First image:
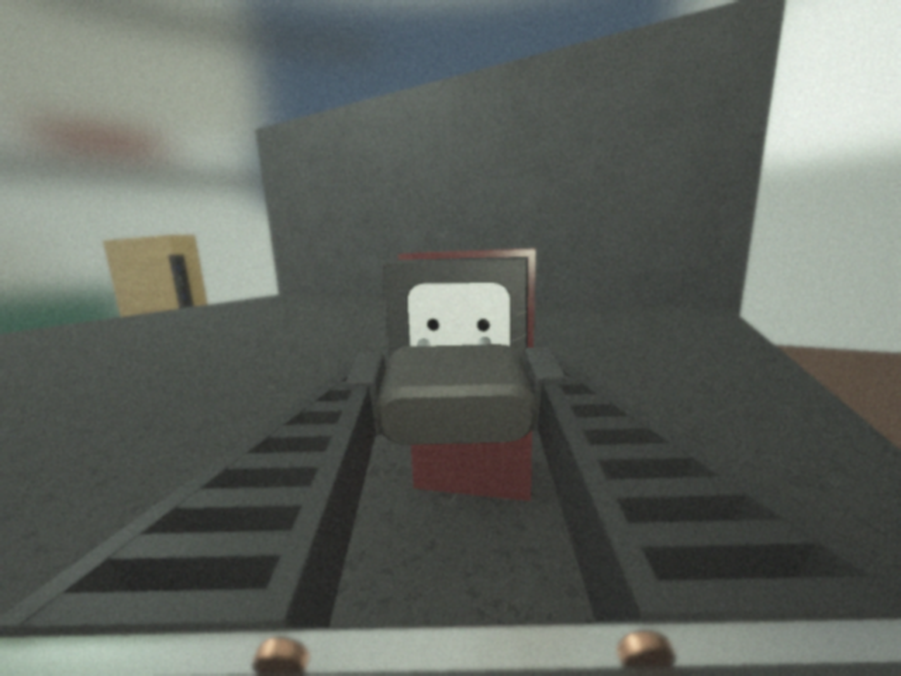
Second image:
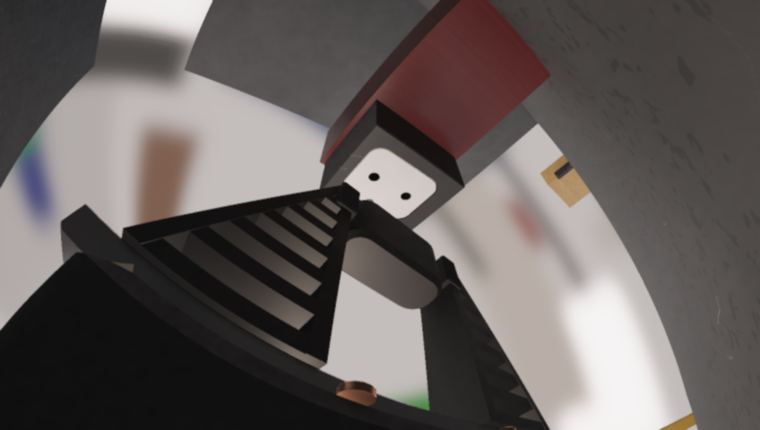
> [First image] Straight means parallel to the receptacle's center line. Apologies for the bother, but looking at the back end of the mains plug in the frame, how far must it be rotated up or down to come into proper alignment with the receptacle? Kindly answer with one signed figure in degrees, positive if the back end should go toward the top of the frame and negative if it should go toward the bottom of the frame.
+13°
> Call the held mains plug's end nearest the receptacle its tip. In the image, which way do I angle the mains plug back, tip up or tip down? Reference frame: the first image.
Tip down
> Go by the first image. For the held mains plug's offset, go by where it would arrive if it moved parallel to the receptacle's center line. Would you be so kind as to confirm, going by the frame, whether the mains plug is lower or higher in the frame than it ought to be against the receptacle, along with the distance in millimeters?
Lower, 1 mm
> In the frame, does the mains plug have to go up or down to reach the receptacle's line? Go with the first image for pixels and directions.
It has to go up in the frame.
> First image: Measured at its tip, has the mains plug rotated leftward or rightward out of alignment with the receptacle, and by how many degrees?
Leftward, 12°
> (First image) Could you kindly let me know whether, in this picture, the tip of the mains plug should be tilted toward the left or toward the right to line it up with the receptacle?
The tip should be tilted toward the right.
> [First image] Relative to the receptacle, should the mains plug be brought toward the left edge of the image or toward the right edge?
It should be brought toward the left edge.
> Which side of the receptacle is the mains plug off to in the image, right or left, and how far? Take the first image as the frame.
Right, 3 mm
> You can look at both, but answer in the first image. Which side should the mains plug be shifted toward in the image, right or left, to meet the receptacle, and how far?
Left, 3 mm
